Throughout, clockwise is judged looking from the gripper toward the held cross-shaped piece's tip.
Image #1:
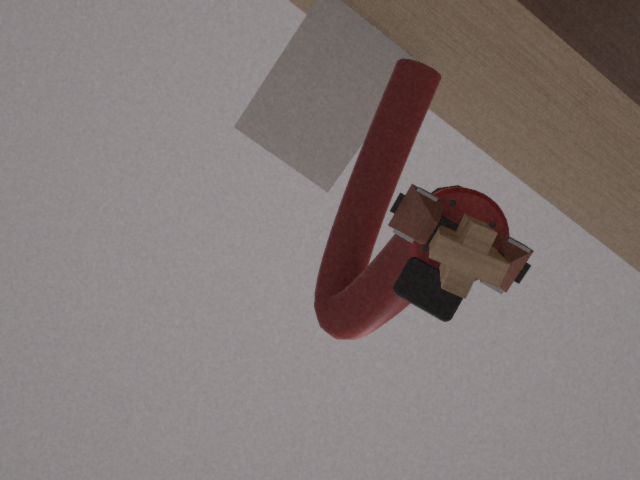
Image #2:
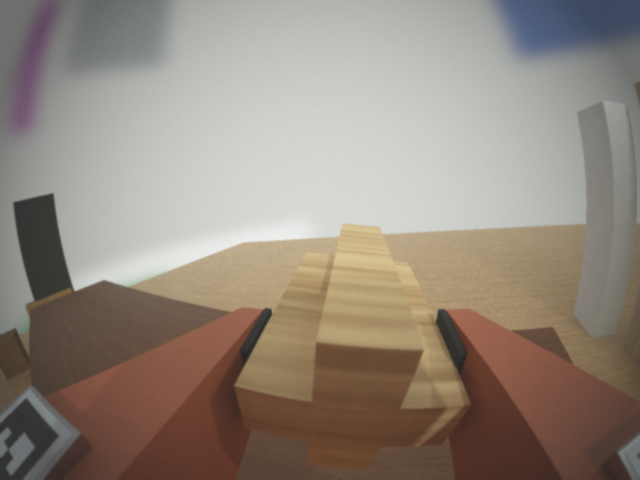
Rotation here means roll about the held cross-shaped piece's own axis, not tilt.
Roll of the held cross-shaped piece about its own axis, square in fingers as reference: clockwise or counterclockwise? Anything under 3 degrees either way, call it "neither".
clockwise

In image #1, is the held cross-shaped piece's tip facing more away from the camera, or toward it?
toward

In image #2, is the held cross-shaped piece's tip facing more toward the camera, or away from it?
away

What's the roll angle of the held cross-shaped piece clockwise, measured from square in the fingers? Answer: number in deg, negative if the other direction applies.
6
